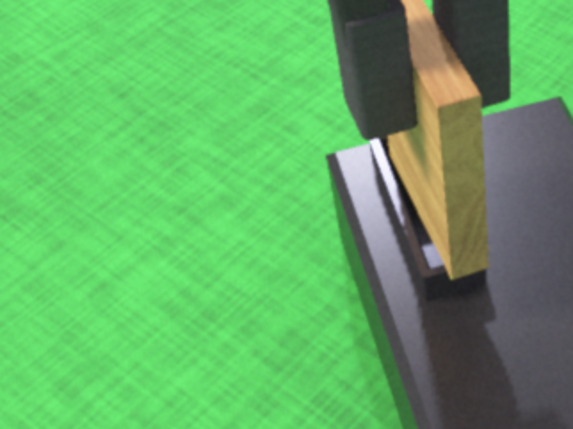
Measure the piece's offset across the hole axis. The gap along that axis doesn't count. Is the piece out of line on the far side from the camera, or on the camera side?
On the camera side, 8.1 mm.
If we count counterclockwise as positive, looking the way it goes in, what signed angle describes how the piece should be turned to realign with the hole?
-3°
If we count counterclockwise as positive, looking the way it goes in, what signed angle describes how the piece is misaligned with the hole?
3°
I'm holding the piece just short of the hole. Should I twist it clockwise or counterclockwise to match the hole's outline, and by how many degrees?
Clockwise, 3 degrees.
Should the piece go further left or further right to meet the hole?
left
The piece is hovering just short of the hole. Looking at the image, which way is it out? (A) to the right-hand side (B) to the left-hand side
A
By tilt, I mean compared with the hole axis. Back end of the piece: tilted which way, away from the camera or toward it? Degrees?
Away from the camera, 2°
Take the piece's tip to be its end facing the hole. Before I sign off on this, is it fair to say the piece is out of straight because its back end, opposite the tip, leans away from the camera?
Yes
